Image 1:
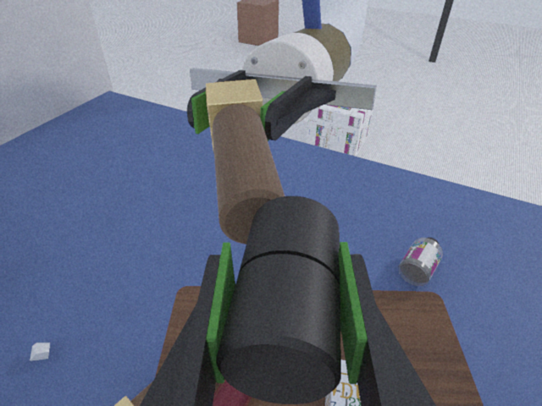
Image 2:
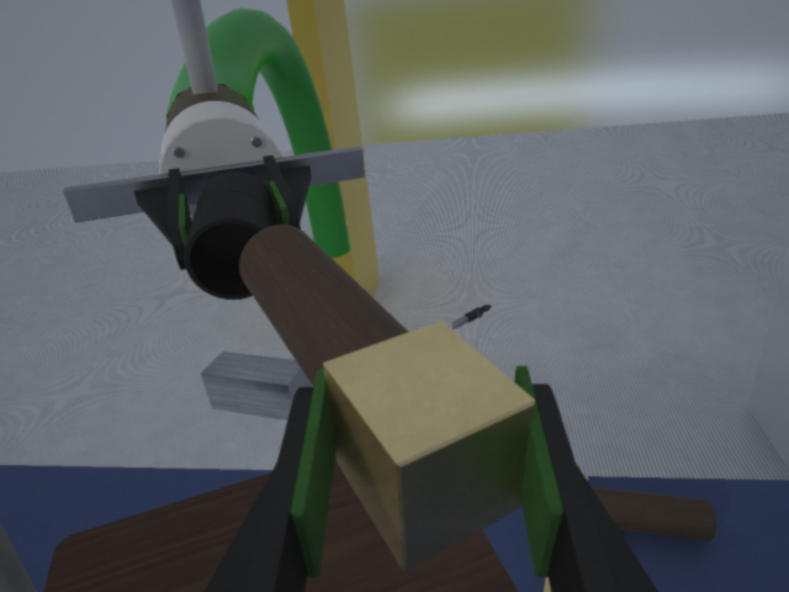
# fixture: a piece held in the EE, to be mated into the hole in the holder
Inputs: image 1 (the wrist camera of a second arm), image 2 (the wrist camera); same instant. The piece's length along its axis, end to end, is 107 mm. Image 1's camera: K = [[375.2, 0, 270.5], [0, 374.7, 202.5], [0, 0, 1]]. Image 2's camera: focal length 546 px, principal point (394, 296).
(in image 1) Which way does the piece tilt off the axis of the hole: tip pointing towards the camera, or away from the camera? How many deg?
towards, 3 degrees
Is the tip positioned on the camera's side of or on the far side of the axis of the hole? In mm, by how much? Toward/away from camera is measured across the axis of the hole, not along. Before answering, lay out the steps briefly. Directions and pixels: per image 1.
Image 1: tip at (255, 221), hole at (295, 230)
Image 2: tip at (277, 259), hole at (232, 260)
Let g be the gap along the axis, d the offset away from image 1's camera, and s the offset to the right in image 1
s ≈ -14.0 mm
In image 1 it looks 1.0 mm out along the axis: 0.67 g - 0.74 d - 0.06 s = 1.0
In image 2 it looks -1.8 mm out along the axis: 0.43 g + 0.82 d + 0.38 s = -1.8
Solving: g = 3.2 mm, d = 2.6 mm
Answer: far side, 2.6 mm
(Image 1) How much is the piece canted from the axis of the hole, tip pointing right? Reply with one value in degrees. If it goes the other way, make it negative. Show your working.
Tip at (255, 221)
50 mm back along its center line: (242, 152)
If it were straight, that would be at (273, 150)
The difference has a component of 30.6 px left
At about 2.19 px/mm, that's 30.6 / 2.19 = 14.0 mm
Its rear end leans asin(14.0 / 50) = 16° that way, so its tip points right
Answer: +16
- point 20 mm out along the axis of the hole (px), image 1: (299, 195)
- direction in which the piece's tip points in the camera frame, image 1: [0.15, 0.59, -0.79]
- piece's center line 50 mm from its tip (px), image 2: (339, 333)
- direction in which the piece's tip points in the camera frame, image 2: [-0.48, -0.43, 0.77]
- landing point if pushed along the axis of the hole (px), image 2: (276, 255)
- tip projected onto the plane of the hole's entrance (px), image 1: (253, 227)
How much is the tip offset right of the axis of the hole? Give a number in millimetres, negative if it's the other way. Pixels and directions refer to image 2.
+14.0
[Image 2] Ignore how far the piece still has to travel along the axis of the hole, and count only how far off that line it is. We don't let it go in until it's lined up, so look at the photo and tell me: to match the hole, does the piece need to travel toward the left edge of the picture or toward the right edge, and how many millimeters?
Toward the left edge, 14.0 mm
